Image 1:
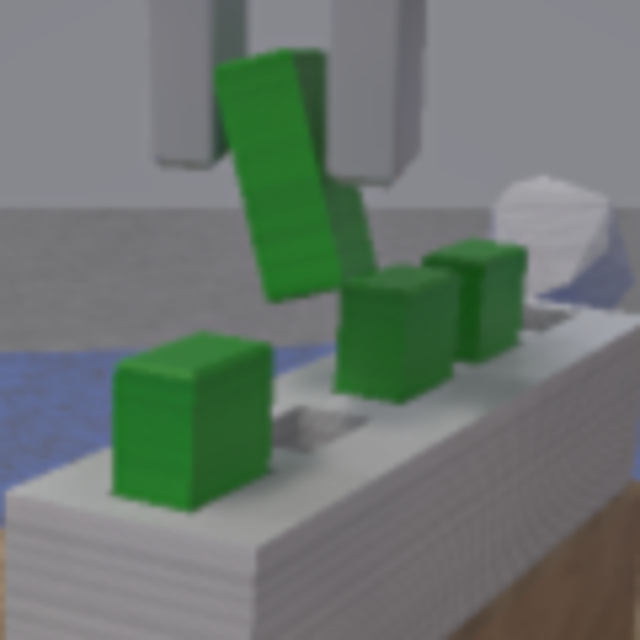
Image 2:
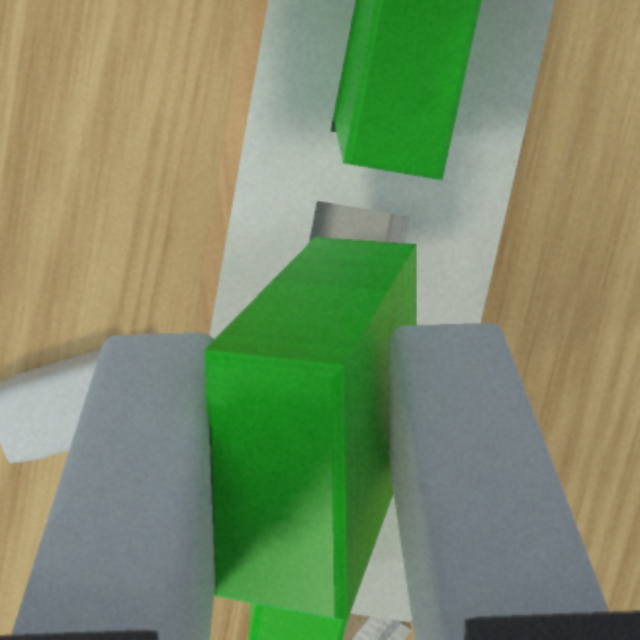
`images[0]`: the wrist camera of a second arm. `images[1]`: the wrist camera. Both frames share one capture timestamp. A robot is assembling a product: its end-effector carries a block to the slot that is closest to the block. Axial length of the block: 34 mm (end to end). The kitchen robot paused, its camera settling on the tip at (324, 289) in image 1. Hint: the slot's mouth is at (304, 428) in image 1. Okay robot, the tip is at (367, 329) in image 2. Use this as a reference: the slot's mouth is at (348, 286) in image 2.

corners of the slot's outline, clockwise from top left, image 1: (228, 438), (300, 405), (376, 419), (308, 454)
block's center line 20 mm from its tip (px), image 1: (293, 153)
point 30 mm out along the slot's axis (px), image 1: (315, 226)
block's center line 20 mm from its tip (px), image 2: (319, 410)
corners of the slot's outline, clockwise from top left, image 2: (316, 200), (410, 216), (378, 369), (287, 354)
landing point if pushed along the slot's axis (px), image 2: (355, 261)
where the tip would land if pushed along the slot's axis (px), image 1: (317, 423)
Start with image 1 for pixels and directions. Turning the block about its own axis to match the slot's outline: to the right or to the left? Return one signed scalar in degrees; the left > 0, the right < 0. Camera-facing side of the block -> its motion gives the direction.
12
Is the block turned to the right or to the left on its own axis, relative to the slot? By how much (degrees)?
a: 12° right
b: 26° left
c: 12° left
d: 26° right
a
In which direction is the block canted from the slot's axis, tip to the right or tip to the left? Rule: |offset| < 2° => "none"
right
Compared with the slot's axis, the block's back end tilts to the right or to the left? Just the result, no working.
left
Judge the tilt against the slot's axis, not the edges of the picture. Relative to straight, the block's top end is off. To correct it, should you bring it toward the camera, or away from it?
toward
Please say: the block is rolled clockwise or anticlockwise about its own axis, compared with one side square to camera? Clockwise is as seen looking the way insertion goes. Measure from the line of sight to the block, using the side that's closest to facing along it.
clockwise
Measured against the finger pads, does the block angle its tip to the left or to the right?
right
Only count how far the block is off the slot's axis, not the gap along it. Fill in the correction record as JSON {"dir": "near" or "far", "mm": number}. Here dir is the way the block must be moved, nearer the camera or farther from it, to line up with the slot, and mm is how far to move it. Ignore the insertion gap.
{"dir": "near", "mm": 3}
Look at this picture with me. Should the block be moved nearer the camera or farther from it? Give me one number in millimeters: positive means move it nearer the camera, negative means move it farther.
+3 mm
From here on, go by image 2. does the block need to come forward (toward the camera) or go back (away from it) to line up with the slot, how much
back, 3 mm
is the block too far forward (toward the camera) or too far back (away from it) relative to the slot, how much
too far forward, 3 mm
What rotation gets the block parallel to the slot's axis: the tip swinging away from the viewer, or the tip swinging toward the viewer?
toward
